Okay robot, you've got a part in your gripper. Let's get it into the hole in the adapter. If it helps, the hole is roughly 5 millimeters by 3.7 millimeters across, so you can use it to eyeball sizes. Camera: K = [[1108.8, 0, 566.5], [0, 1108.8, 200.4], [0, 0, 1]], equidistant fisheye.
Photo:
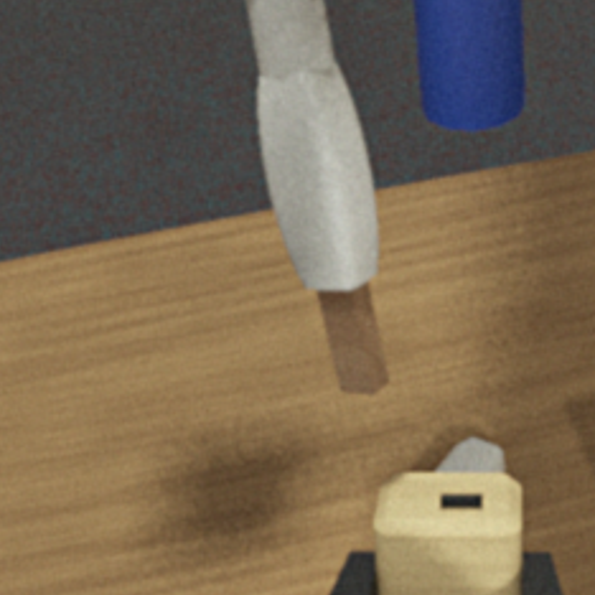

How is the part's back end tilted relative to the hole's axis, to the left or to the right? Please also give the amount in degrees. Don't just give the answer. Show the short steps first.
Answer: Tip at [365, 387]
30 mm back along its center line: [309, 130]
If it were straight, that would be at [354, 124]
The difference has a component of 45.4 px to the left
At about 9.42 px/mm, that's 45.4 / 9.42 = 4.8 mm
Its back end leans asin(4.8 / 30) = 9° that way, so its tip points to the right
Answer: 9 deg left
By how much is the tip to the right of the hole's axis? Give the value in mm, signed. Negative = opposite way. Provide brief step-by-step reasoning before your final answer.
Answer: Tip at [365, 387], hole at [461, 501]
Gap along the axis ≈ 15.8 mm
Pushed straight in, it lands at [372, 507]
Its miss has a component of 89.1 px to the left
Scale that way ≈ 8.38 px/mm
Offset = 89.1 / 8.38 = 10.6 mm
Answer: -10.6
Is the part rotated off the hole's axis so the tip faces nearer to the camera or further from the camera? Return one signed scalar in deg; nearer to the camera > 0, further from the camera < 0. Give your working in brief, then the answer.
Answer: If it were straight, the part would be seen about 66° from end-on
It's seen about 66° from end-on
Its back end leans 66 - 66 = 0°
Answer: 0
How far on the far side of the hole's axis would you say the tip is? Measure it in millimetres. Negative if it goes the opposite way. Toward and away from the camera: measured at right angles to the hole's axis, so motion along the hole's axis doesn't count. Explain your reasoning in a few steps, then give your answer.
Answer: Tip at [365, 387], hole at [461, 501]
Gap along the axis ≈ 15.8 mm
Pushed straight in, it lands at [372, 507]
Its miss has a component of 3.2 px nearer to the camera
Scale that way ≈ 4.17 px/mm
Offset = 3.2 / 4.17 = 0.8 mm
Answer: -0.8
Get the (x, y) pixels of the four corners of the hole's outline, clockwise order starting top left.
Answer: [441, 493], [482, 494], [482, 509], [440, 509]
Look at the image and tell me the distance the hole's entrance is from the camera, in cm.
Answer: 13.4 cm
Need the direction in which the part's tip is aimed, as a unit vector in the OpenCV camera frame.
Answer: [0.14, 0.95, 0.28]
